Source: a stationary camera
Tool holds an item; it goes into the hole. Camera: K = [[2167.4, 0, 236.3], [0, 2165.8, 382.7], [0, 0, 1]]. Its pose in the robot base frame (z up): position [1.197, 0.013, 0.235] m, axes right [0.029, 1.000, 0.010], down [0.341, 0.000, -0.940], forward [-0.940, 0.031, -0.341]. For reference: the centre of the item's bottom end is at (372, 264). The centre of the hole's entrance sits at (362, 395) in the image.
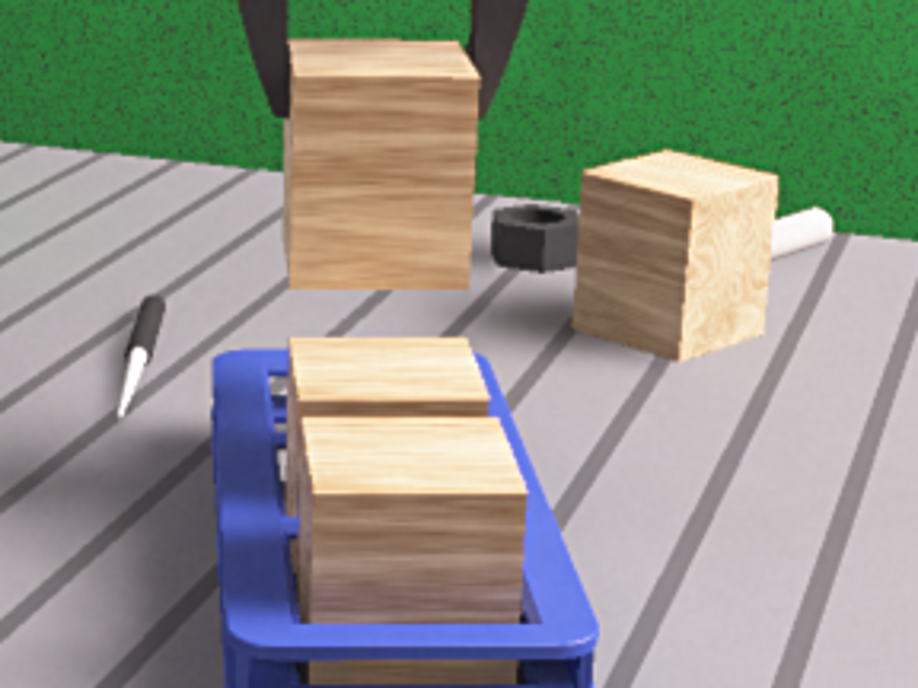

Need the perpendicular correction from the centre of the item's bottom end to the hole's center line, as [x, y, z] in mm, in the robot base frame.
[-13.5, -0.2, 0.0]
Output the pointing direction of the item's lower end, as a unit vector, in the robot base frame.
[0.00, 0.00, -1.00]
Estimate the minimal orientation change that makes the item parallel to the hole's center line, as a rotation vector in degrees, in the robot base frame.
[0, 0, 0]
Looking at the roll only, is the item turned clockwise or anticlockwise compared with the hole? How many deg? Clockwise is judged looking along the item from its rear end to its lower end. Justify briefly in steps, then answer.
Across its lower end, its midline runs from (286, 264) to (458, 264)
Matched to the hole, that would run from (286, 264) to (458, 264)
So it's rolled about 0°
So: 0°
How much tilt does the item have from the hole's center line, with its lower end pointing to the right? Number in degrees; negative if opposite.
0
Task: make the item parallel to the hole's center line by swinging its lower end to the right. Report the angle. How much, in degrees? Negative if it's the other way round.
0
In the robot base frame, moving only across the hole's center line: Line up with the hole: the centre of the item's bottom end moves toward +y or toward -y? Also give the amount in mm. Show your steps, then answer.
Move to the right ≈ -1.5 mm, along [0.10, 1.00, 0.00]
Move further from the camera ≈ 13.4 mm, along [-1.00, 0.10, 0.00]
y: -1.5 × 1.0 + 13.4 × 0.1 = -0.2 mm
So: -y, 0.2 mm
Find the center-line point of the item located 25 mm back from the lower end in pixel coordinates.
(375, 173)
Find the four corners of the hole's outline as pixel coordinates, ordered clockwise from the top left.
(268, 365), (442, 365), (464, 428), (276, 428)
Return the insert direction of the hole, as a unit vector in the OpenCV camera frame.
[-0.01, 0.94, 0.34]
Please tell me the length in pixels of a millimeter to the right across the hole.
3.6
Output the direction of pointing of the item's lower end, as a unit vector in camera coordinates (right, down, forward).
[-0.01, 0.94, 0.34]
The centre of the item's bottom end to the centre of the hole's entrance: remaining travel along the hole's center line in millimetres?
42.2 mm
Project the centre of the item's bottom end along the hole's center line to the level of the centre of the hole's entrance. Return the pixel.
(367, 412)
